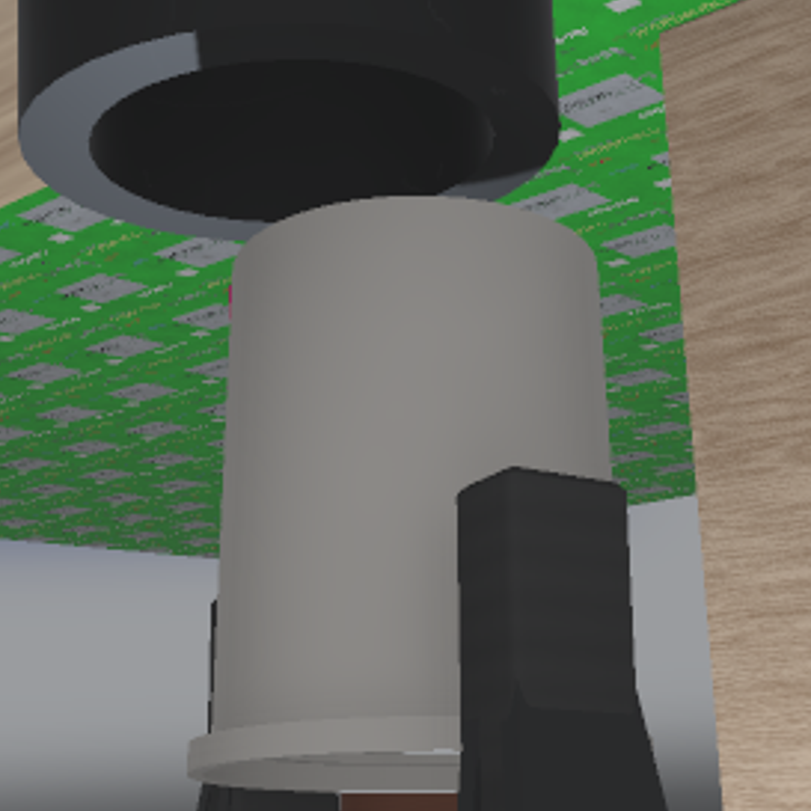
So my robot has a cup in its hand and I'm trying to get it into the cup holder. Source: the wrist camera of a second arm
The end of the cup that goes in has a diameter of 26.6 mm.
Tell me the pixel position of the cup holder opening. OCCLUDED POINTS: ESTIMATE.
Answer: (293,151)
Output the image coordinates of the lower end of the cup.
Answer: (414,277)
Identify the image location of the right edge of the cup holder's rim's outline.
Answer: (493,143)
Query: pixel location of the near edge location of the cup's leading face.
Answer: (419,195)
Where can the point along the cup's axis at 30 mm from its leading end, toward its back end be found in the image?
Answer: (419,685)
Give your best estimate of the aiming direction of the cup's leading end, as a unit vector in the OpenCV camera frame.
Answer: [-0.01, -0.96, 0.26]
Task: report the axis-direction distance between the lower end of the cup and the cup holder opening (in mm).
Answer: 8.3 mm
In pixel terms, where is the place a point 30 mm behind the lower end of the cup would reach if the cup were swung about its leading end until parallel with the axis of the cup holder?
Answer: (436,688)
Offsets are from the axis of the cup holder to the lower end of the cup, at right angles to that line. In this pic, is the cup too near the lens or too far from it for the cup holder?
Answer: Too far
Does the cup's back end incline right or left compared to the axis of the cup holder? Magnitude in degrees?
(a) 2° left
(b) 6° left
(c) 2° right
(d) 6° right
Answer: a
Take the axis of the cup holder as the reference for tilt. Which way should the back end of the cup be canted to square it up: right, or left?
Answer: It should be canted right.
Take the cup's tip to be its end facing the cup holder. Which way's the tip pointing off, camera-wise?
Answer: Away from the camera.
